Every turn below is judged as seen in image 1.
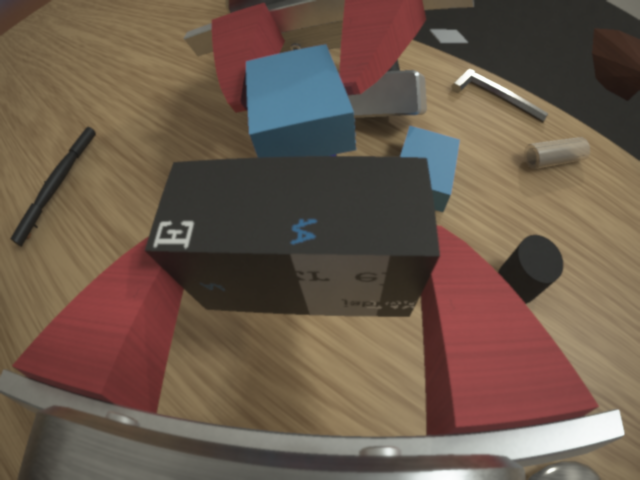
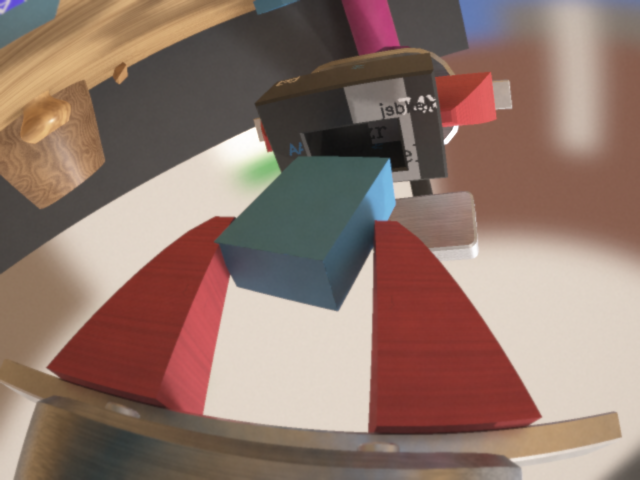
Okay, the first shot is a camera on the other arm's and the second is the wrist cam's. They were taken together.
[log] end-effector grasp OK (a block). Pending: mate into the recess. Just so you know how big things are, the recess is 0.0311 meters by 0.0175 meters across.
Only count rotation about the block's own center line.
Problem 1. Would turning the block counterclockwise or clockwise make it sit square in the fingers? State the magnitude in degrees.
counterclockwise, 11.6°
